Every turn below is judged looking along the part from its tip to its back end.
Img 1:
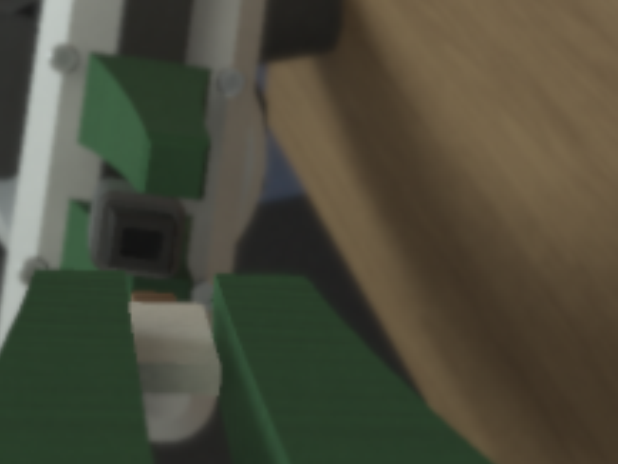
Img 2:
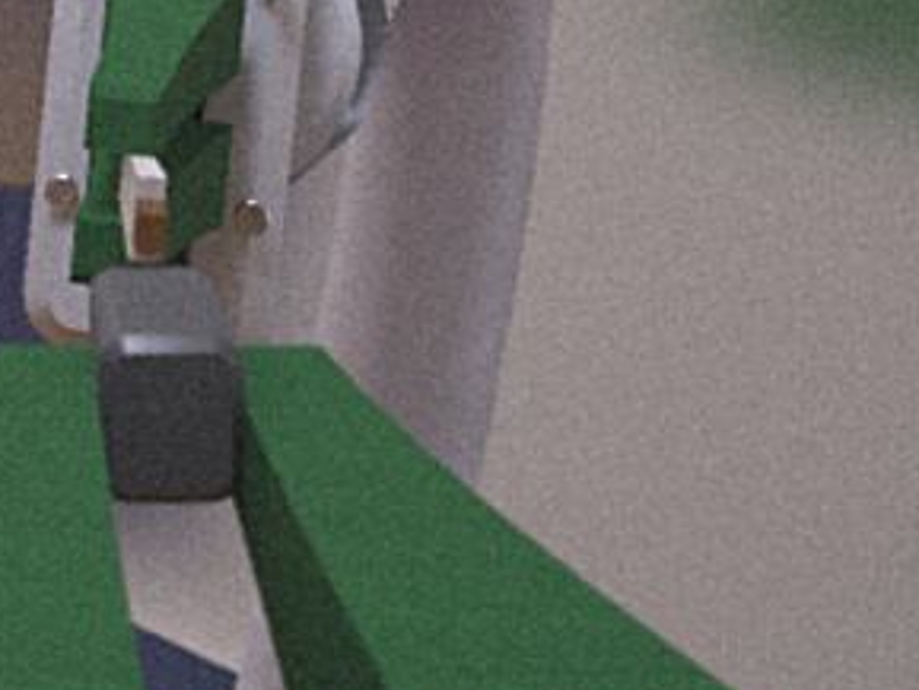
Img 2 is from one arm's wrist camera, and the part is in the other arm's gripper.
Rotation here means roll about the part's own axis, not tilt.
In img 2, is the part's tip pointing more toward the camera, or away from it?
toward
